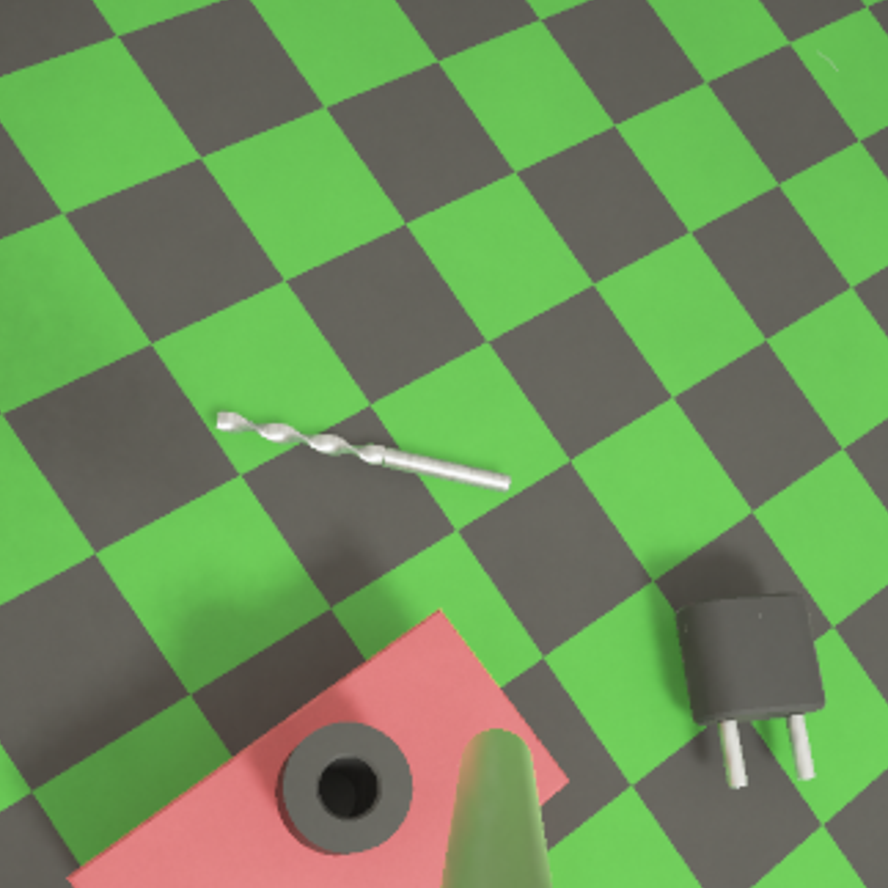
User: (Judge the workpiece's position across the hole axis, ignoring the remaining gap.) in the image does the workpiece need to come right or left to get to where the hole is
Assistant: left

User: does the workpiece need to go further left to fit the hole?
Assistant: yes

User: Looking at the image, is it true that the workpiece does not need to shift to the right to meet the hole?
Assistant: Yes

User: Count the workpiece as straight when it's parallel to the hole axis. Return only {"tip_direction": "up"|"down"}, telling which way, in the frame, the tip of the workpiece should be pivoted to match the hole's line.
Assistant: {"tip_direction": "down"}

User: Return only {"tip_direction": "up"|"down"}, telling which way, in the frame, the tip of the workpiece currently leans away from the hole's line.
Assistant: {"tip_direction": "up"}

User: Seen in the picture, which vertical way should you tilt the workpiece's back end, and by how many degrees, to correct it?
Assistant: Up, 20°

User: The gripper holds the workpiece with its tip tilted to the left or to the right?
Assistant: The tip is tilted to the right.

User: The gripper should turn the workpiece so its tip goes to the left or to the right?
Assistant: So the tip goes to the left.
